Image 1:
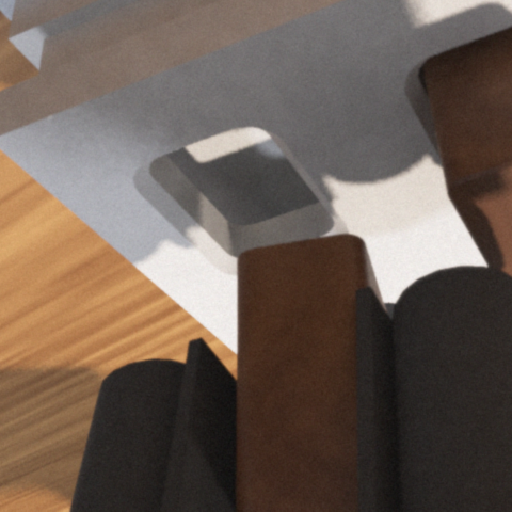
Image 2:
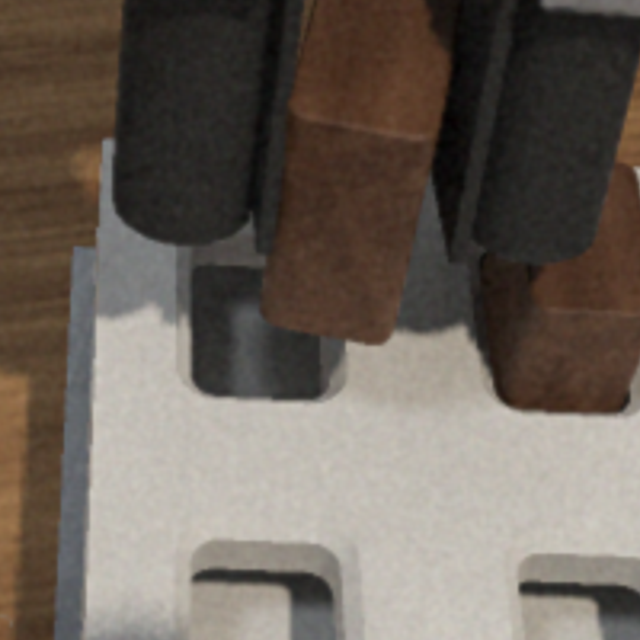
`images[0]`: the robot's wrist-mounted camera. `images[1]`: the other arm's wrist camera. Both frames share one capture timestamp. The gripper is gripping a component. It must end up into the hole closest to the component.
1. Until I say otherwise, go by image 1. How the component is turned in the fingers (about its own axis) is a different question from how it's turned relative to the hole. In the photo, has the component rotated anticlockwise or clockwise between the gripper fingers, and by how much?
It has rotated 12° clockwise between the fingers.

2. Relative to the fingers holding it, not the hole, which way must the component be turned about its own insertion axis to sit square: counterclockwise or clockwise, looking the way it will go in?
Counterclockwise

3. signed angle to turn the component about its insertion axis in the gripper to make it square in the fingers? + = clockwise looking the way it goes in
-12°

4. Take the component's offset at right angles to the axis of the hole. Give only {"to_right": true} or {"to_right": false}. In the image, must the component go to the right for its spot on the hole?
{"to_right": false}

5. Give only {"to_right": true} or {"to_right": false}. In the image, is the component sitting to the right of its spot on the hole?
{"to_right": true}

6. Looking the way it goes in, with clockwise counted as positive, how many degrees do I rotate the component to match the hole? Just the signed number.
-12
